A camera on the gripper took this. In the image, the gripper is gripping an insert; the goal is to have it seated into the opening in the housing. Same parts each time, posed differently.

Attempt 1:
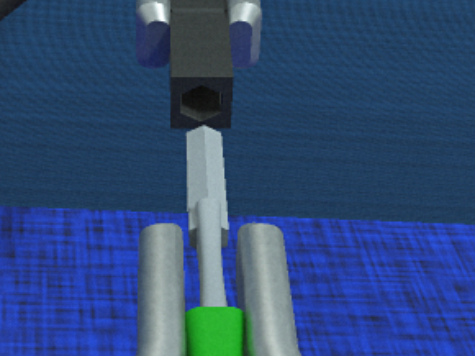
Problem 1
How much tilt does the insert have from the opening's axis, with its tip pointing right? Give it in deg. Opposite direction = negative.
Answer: 0

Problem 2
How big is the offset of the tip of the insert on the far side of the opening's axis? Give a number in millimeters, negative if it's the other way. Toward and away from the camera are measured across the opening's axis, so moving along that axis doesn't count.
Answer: 0

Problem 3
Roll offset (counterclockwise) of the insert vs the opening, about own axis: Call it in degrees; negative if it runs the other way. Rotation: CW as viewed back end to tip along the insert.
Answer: 0

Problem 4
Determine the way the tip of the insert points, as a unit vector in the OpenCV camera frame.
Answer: [-0.01, -0.55, 0.83]

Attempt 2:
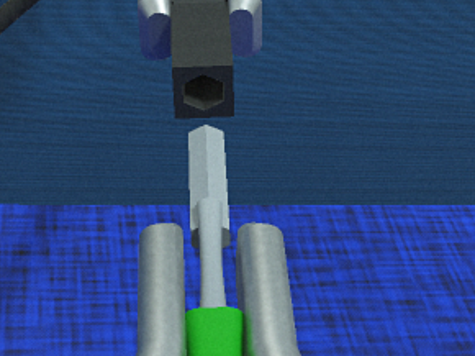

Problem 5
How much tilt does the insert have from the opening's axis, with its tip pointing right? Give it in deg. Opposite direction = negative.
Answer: 0

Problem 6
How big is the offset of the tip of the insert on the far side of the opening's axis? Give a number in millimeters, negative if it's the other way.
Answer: 0

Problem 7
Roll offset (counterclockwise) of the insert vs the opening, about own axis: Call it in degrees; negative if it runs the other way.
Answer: 0

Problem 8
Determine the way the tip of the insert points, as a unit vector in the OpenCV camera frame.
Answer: [0.00, -0.56, 0.83]

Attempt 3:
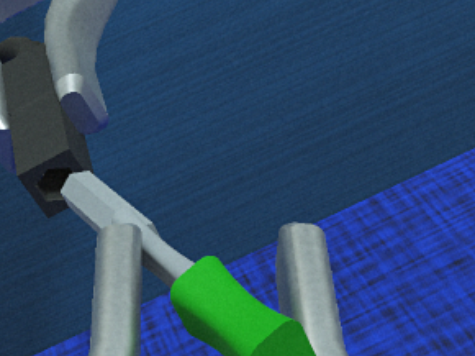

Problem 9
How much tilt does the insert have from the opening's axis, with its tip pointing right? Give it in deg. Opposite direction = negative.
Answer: -20

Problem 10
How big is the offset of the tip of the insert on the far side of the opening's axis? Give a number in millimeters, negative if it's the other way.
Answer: -8

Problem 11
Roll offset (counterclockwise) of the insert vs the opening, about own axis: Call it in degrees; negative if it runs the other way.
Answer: -4

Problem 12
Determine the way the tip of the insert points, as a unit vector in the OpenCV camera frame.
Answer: [-0.52, -0.22, 0.83]

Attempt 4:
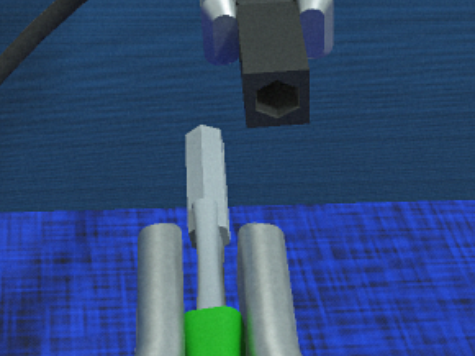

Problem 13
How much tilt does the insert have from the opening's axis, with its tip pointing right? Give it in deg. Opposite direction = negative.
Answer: 0

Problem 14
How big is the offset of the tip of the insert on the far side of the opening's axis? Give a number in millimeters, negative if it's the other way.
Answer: 4

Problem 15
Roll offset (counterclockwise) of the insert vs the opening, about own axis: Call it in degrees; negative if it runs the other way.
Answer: 7

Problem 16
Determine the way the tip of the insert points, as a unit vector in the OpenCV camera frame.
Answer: [-0.01, -0.56, 0.83]

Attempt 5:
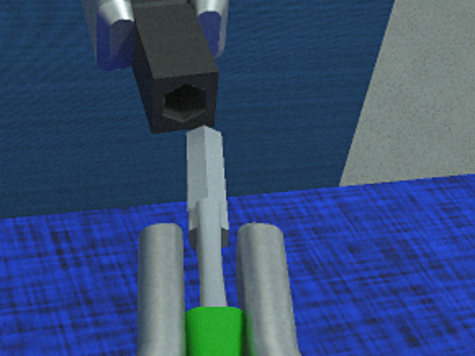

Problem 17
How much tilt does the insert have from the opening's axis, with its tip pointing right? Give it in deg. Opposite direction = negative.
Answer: 11

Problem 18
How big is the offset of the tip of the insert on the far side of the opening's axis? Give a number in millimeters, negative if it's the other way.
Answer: 7

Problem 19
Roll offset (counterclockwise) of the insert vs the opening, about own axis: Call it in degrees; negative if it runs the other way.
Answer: 2

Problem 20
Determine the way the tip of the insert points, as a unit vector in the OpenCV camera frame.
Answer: [-0.01, -0.55, 0.83]

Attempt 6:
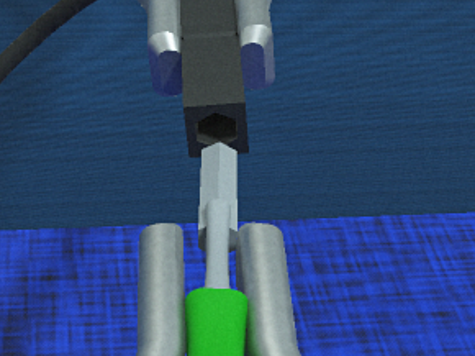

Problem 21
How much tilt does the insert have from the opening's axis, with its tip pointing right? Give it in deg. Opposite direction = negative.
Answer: 3

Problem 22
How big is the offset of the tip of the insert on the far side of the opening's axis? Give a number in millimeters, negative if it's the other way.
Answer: 0

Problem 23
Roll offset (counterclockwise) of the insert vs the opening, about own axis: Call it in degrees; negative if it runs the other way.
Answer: -6

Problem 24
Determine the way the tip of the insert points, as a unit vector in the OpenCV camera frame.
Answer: [0.05, -0.41, 0.91]

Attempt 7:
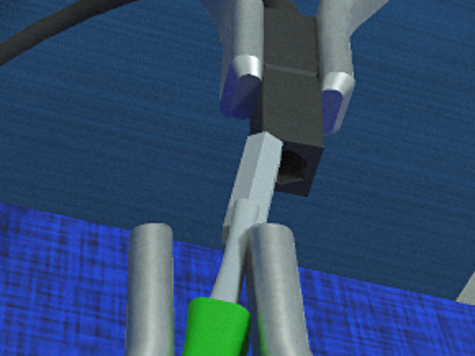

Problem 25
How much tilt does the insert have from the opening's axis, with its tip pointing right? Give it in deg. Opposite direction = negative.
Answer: 9

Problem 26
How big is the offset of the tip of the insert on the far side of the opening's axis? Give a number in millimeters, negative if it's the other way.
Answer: -6

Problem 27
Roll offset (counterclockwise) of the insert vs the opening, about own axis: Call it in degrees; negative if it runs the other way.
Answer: 9

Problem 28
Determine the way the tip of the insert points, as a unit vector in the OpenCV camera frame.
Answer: [0.24, -0.51, 0.83]

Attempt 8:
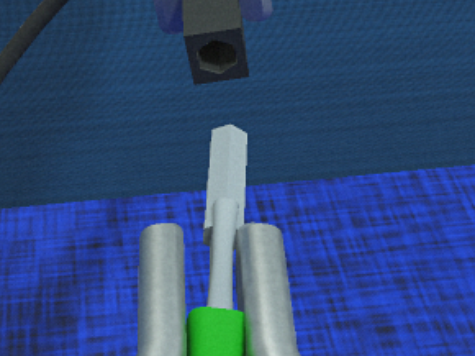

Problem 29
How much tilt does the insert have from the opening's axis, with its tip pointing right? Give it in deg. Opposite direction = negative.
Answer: 6

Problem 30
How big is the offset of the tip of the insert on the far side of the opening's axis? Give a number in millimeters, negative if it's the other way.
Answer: -2

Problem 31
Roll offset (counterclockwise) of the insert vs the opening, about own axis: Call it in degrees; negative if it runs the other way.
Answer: -14

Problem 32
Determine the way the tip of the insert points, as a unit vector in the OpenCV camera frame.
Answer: [0.09, -0.57, 0.82]
